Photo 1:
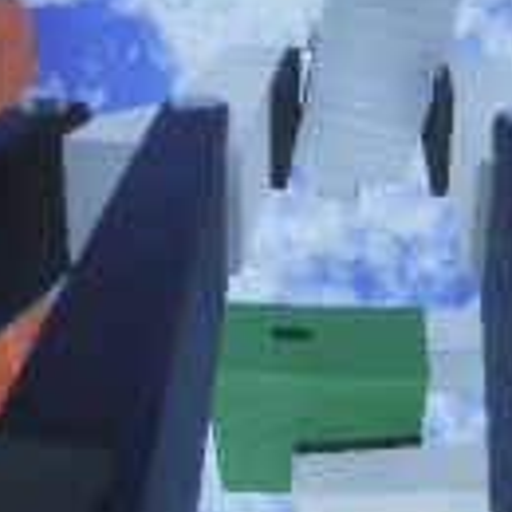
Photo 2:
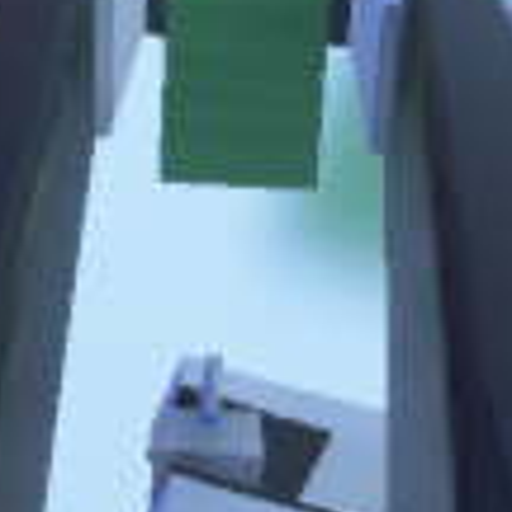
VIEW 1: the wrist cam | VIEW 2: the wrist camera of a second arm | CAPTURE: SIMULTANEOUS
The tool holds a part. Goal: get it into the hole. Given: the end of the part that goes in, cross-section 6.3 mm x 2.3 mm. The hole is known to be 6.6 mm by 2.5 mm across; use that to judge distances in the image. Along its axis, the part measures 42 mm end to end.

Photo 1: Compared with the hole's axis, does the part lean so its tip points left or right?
Left

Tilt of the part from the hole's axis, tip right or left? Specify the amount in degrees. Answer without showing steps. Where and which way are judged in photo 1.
Left, 11°

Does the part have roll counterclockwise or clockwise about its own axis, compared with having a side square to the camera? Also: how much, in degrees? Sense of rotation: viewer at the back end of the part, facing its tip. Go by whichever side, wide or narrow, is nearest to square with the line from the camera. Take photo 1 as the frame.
Can't tell exactly from this view: probably between 10° clockwise and 23° counterclockwise. A closer look or another angle would help.

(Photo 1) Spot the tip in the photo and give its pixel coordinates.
[335, 198]

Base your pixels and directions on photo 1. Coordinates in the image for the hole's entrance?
[292, 333]

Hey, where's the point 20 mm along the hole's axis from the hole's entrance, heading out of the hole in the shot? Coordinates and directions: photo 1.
[290, 245]

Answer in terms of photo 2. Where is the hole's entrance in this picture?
[232, 128]

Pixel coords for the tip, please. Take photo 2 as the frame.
[213, 361]

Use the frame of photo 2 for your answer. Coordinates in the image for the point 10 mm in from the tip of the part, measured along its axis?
[208, 433]

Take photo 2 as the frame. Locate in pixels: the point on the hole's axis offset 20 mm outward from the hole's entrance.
[223, 275]

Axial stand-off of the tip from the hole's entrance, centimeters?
2.91 cm

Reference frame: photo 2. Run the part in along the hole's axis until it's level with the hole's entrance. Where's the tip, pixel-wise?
[225, 143]

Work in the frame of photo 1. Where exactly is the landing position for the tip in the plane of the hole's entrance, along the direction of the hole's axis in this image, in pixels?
[332, 332]
